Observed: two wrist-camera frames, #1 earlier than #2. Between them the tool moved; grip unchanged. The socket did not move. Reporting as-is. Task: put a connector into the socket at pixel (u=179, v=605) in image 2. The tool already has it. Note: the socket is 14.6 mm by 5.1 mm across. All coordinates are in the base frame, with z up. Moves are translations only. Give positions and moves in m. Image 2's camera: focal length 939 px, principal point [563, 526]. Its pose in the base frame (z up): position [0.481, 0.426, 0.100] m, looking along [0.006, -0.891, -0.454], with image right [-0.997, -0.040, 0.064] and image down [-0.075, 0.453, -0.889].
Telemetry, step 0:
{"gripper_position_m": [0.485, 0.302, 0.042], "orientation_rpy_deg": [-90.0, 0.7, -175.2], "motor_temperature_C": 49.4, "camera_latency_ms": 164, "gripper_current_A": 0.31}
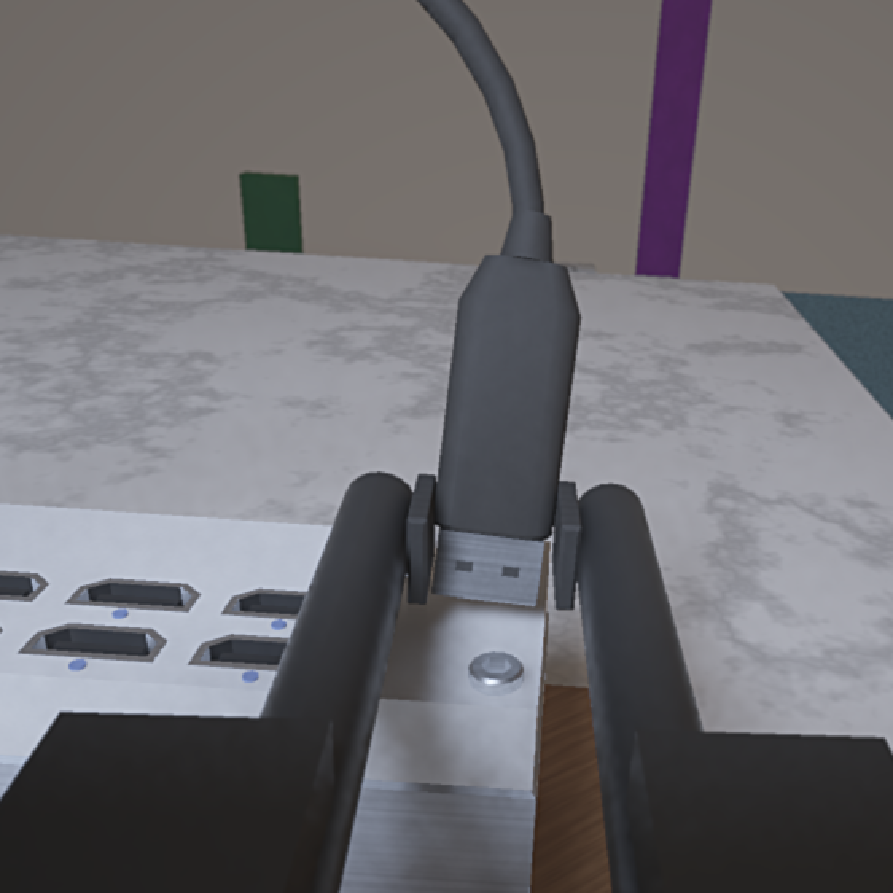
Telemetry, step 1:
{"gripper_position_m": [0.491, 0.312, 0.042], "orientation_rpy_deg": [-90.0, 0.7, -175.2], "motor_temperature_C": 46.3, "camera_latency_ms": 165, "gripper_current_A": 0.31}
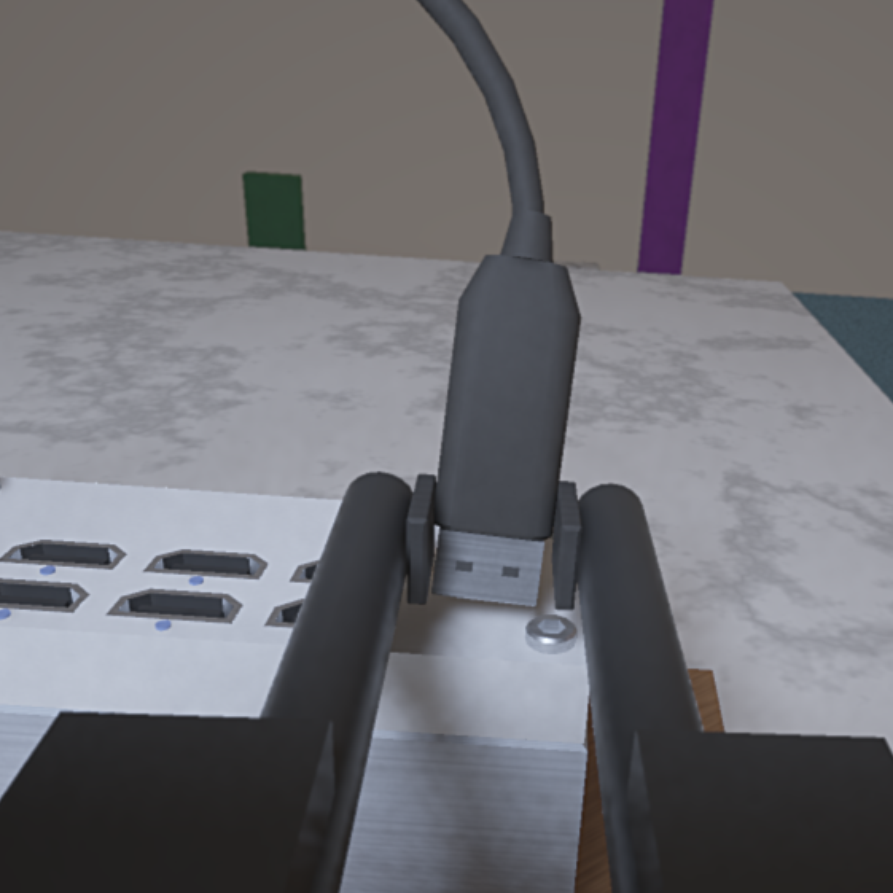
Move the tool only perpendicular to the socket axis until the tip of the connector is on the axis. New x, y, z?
[0.532, 0.313, 0.042]

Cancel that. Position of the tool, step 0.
[0.485, 0.302, 0.042]
